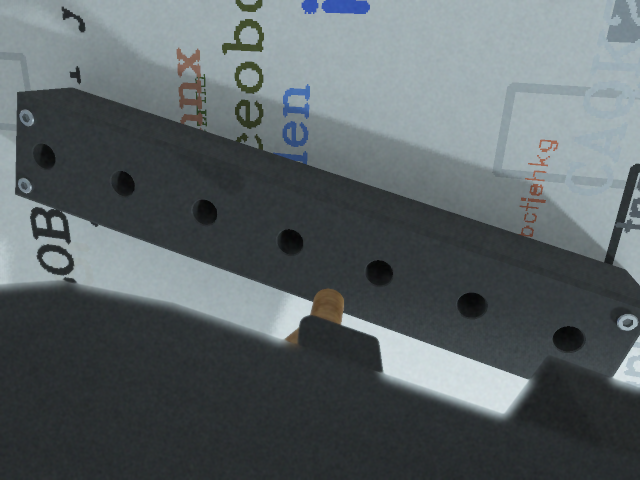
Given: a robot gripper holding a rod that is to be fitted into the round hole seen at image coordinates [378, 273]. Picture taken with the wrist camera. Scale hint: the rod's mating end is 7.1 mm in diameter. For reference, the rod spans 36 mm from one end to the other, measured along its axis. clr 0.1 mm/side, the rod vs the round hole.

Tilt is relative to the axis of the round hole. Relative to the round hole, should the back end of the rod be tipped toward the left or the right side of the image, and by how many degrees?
Toward the left side, 7 degrees
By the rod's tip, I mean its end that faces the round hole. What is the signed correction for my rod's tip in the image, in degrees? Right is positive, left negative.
7°
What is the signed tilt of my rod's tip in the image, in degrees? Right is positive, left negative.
-7°
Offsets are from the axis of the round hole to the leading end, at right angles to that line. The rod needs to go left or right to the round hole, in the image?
Right
